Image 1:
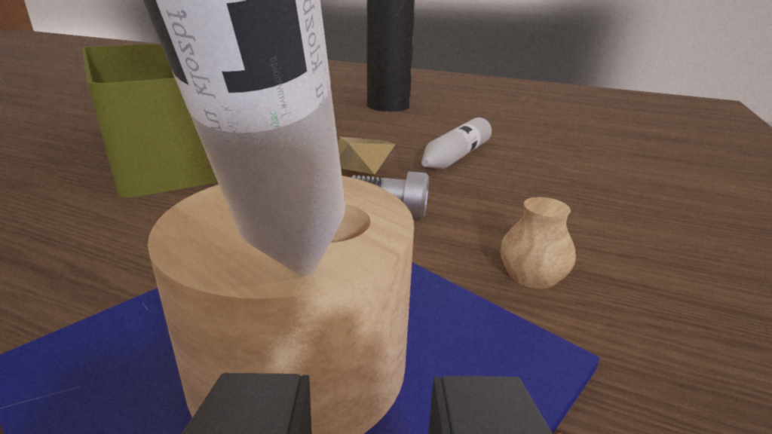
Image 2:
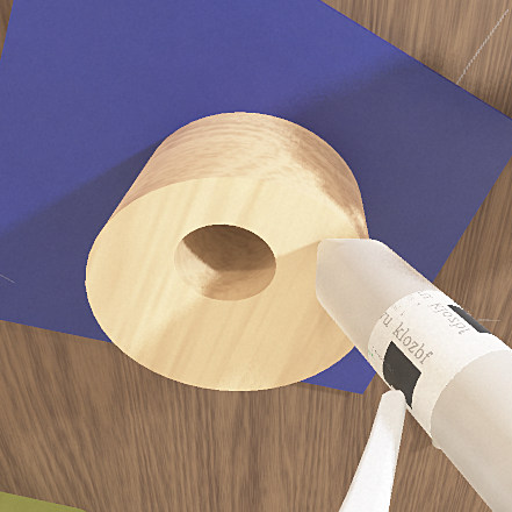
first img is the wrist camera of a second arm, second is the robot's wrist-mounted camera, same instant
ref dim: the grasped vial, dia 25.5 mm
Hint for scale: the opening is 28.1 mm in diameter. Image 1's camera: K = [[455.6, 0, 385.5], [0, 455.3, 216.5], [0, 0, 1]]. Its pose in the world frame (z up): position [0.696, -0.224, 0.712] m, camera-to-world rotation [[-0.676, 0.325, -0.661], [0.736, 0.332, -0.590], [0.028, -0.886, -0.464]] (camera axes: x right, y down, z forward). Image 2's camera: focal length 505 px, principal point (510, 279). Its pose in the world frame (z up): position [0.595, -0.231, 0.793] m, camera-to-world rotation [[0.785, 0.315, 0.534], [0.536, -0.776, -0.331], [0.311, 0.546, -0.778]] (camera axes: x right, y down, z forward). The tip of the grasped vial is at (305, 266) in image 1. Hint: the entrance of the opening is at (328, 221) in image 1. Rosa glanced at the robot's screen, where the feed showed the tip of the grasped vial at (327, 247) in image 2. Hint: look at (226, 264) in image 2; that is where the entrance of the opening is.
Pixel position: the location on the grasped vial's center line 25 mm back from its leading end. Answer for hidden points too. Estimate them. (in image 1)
(289, 203)
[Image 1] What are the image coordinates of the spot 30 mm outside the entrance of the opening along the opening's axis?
(325, 134)
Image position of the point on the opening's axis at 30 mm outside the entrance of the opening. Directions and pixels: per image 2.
(212, 323)
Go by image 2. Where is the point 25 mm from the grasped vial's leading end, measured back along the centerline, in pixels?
(361, 281)
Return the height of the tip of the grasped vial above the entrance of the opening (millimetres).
2
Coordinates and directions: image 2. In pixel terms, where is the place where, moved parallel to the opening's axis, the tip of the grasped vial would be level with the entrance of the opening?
(327, 244)
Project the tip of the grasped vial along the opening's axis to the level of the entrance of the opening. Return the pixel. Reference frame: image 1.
(305, 273)
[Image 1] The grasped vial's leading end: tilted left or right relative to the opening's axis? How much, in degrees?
5.6° right
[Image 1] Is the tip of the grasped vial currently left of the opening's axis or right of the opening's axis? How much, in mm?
7 mm left
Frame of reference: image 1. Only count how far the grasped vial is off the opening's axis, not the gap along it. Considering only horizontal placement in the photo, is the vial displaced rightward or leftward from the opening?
It's displaced leftward.
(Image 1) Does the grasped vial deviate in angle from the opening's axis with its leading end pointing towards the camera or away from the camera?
Away
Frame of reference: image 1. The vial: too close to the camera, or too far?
Too close
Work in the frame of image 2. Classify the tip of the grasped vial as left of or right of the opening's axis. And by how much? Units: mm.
28 mm right
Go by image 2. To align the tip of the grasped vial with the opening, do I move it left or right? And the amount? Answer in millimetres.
28 mm left
